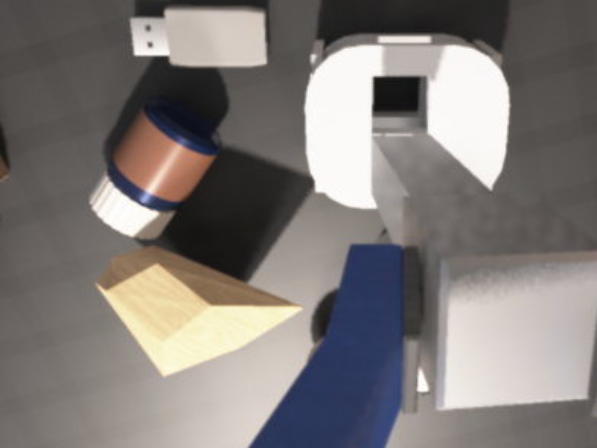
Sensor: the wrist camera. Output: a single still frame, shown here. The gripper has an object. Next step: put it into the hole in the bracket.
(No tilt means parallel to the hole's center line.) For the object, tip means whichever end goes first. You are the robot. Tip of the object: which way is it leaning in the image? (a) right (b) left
b
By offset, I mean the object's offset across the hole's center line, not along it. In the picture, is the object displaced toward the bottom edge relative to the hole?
Yes
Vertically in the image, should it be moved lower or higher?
Higher
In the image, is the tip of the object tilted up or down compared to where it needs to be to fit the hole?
down
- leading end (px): (400, 164)
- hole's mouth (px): (400, 104)
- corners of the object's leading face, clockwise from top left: (370, 135), (430, 134), (428, 192), (370, 194)
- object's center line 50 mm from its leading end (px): (440, 220)
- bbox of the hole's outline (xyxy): [371, 76, 429, 133]
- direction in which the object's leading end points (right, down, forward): [-0.14, -0.34, 0.93]
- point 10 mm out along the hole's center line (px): (403, 112)
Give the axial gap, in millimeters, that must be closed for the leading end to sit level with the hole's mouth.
Unclear when looking along the axis: probably 10 to 33 mm. A side view would settle it.
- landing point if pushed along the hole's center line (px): (392, 136)
